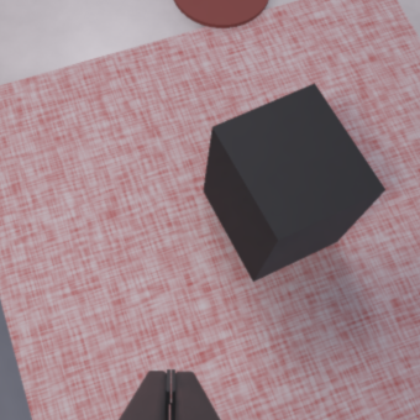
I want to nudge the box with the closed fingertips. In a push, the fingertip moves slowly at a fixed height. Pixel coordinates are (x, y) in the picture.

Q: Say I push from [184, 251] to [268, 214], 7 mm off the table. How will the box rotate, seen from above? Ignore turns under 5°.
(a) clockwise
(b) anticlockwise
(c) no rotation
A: c
